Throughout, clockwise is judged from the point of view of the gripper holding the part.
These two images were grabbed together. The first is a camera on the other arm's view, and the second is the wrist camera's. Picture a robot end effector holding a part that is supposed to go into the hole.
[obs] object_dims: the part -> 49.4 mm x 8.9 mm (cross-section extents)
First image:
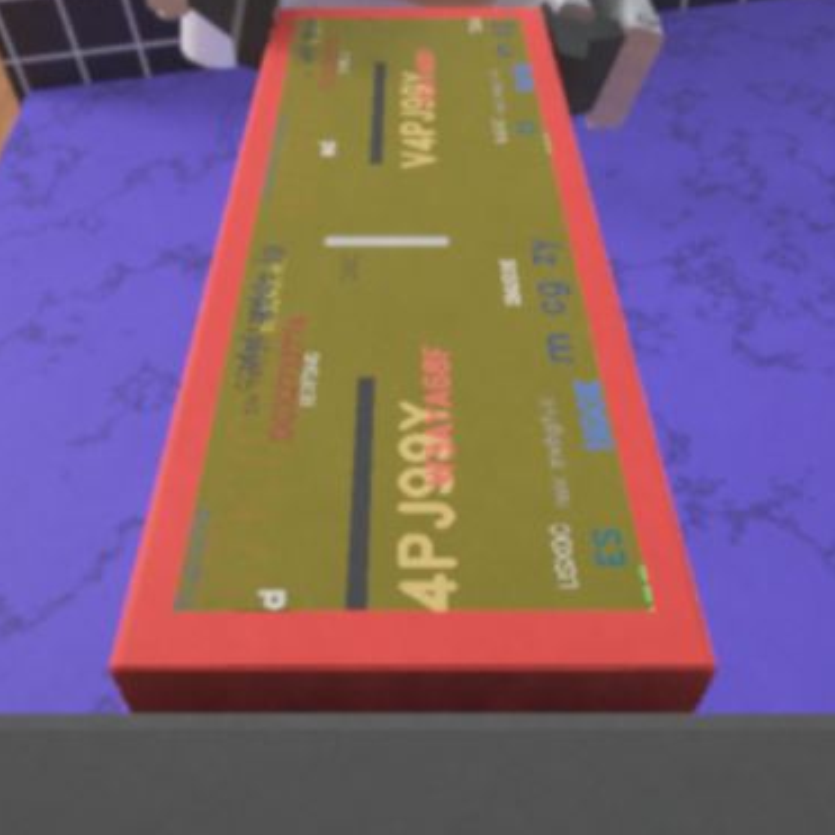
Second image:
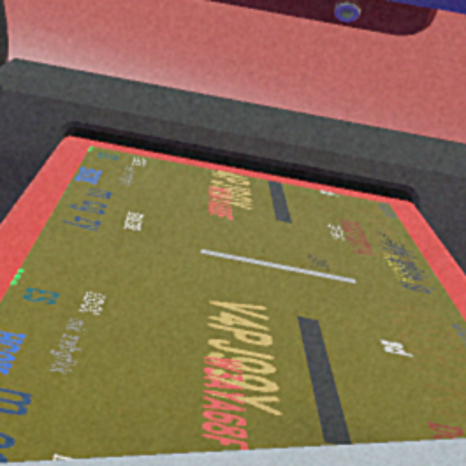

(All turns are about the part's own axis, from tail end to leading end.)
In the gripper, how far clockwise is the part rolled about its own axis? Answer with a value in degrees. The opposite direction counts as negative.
+16
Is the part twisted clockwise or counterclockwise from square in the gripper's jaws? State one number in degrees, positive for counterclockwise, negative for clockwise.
-16
